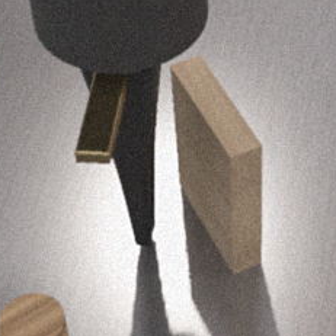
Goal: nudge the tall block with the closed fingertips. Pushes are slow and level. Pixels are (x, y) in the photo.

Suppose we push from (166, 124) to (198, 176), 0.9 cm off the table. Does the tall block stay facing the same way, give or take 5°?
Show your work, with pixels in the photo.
In the photo, it goes mostly down.
The center of mass is at (217, 166). Projected to the push's height, it's at (218, 209).
The push's line passes through the center of mass.
Pushing down, through the center of mass, slides it with almost no turn.
Answer: Yes.
